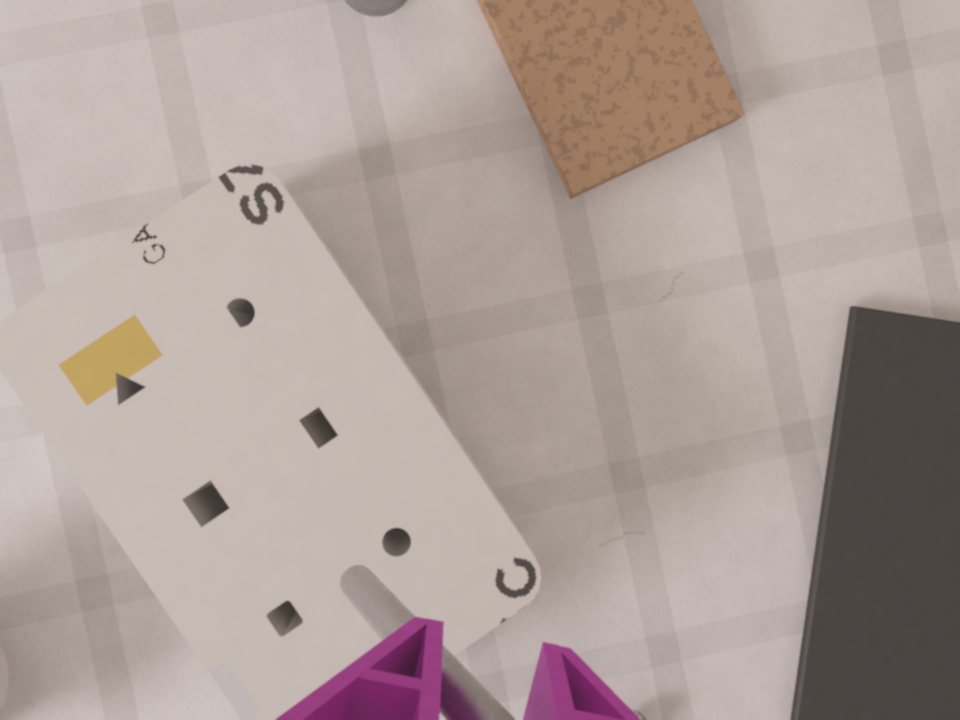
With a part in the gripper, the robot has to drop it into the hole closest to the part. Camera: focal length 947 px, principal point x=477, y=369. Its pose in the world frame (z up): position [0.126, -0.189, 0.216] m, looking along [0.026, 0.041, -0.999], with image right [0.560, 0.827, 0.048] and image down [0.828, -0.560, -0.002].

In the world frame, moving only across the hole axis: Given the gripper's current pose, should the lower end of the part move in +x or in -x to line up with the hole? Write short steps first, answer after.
Move right ≈ 5.0 mm, along [0.56, 0.83, 0.00]
Move down in the image ≈ 0.4 mm, along [0.83, -0.56, 0.00]
x: 5.0 × 0.56 + 0.4 × 0.83 = 3.1 mm
Final answer: +x
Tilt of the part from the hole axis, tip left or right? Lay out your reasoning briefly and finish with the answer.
Tip at x=356, y=581
30 mm back along its center line: x=417, y=649
If it were straight, that would be at x=337, y=634
The difference has a component of 79.0 px right
At about 7.9 px/mm, that's 79.0 / 7.9 = 10.0 mm
Its rear end leans asin(10.0 / 30) = 19° that way, so its tip points left
Final answer: left
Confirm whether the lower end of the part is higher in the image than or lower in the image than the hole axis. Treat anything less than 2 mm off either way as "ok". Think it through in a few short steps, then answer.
Tip at x=356, y=581, hole at x=396, y=542
Gap along the axis ≈ 36.2 mm
Pushed straight in, it lands at x=371, y=540
Its miss has a component of 2.0 px up in the image
Scale that way ≈ 5.11 px/mm
Offset = 2.0 / 5.11 = 0.4 mm
Final answer: ok
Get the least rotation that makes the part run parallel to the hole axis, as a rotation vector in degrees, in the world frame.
[13, -15, 0]
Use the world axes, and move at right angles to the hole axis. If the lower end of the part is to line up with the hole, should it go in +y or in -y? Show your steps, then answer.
Move right ≈ 5.0 mm, along [0.56, 0.83, 0.00]
Move down in the image ≈ 0.4 mm, along [0.83, -0.56, 0.00]
y: 5.0 × 0.83 + 0.4 × -0.56 = 3.9 mm
Final answer: +y
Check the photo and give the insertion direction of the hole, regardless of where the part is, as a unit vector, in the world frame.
[0.00, 0.00, -1.00]
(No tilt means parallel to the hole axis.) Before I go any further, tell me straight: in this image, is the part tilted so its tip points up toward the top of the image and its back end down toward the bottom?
Yes
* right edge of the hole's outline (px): x=411, y=542
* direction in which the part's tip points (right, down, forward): [-0.38, -0.09, 0.92]
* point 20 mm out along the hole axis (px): x=392, y=562
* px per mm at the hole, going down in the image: 5.1
